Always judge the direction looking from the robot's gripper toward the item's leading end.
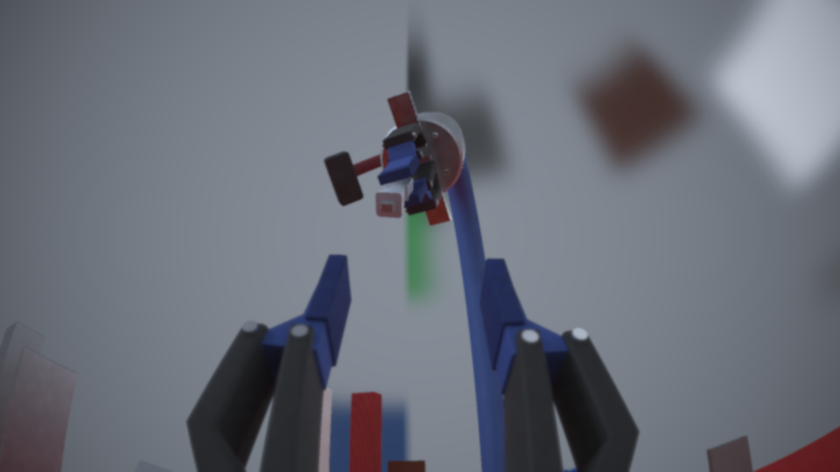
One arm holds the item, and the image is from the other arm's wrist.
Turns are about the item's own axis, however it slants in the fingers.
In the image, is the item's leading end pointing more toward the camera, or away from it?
Toward

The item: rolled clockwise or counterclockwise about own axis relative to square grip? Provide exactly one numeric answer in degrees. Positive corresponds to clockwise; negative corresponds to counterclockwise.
-19

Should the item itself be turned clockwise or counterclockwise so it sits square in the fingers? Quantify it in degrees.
19° clockwise
